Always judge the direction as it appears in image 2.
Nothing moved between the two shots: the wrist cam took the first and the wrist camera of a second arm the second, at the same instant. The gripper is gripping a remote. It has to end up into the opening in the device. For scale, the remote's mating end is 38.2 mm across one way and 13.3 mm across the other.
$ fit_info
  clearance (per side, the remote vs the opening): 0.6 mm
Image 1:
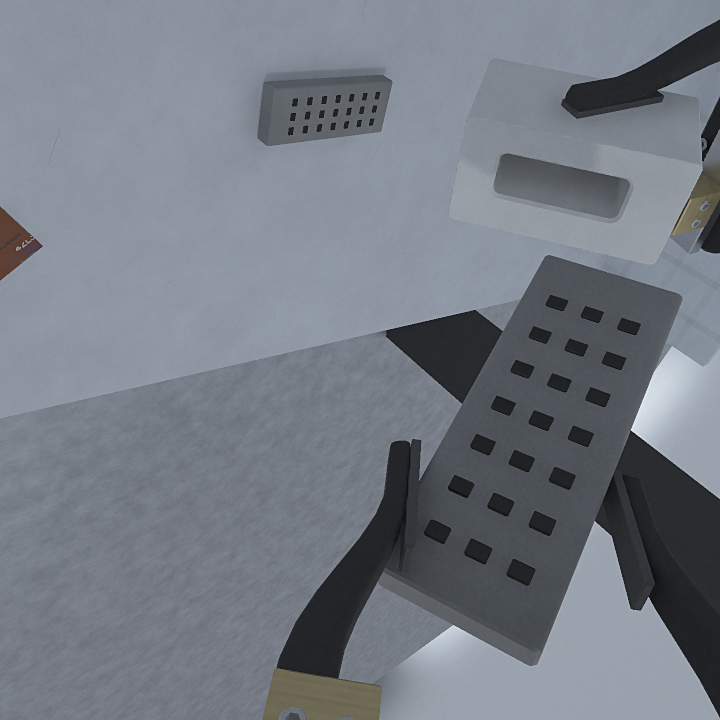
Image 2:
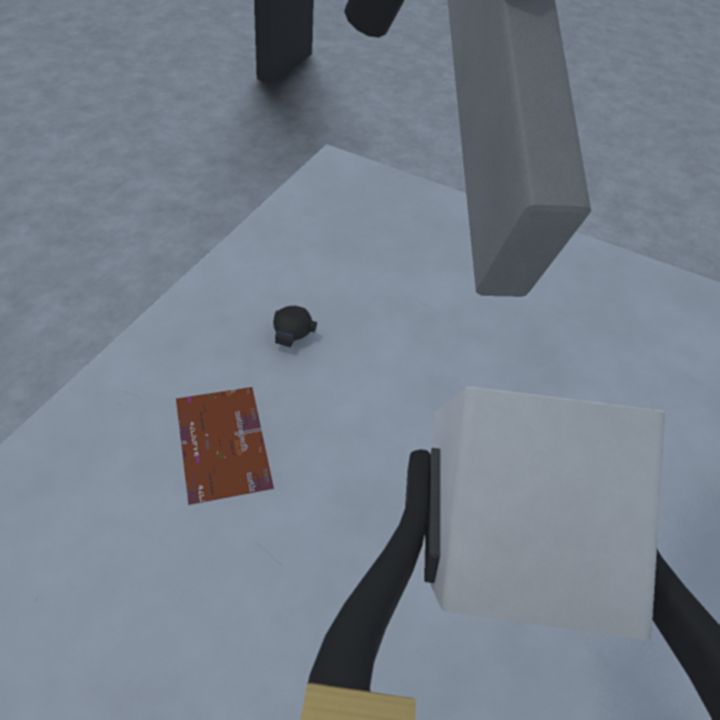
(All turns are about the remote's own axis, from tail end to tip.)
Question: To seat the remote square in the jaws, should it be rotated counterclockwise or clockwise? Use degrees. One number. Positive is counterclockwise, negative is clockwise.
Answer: 10.2
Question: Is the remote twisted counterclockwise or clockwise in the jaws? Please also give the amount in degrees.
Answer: 10.2° clockwise
